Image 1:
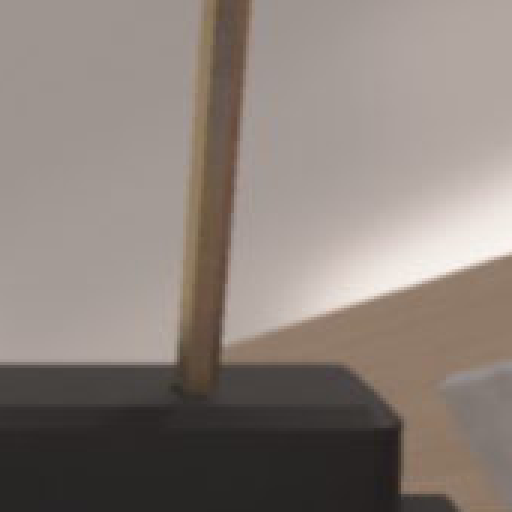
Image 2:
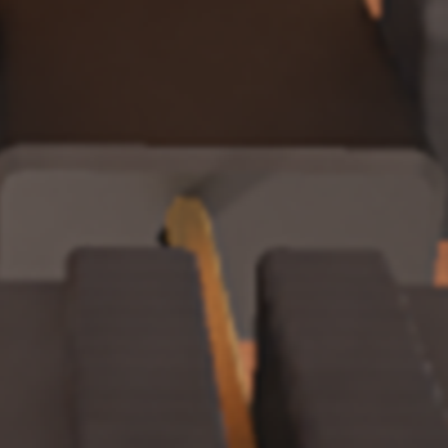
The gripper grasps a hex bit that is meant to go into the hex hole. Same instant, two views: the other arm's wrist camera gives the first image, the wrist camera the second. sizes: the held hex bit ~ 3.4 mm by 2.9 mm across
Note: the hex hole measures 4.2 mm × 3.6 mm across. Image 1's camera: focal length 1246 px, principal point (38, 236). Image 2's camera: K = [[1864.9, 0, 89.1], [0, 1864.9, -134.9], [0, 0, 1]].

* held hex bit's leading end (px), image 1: (195, 388)
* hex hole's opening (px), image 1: (192, 387)
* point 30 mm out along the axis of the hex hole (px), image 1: (197, 4)
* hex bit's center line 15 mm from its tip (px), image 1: (210, 203)
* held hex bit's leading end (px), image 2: (186, 216)
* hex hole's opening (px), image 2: (184, 238)
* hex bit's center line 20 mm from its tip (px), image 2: (206, 317)
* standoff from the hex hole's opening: 0.4 mm
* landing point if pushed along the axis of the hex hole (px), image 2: (185, 213)
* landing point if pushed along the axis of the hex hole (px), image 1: (195, 394)
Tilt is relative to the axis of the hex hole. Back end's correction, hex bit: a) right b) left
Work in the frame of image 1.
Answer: b
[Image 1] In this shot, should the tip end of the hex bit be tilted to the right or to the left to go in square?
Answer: It should be tilted to the right.
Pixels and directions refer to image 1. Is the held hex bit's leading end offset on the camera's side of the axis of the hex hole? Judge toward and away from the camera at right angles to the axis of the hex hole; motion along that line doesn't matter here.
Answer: yes
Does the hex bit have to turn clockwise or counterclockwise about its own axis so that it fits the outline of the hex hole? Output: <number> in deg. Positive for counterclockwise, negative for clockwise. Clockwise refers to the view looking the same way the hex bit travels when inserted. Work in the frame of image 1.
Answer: 5
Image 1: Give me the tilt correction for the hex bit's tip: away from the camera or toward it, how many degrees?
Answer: Toward the camera, 11°
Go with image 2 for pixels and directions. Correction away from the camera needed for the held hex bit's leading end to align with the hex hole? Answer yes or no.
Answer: yes
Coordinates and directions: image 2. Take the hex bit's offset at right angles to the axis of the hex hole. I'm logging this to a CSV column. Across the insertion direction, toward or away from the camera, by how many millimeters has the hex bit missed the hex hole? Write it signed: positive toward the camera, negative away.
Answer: 2.2
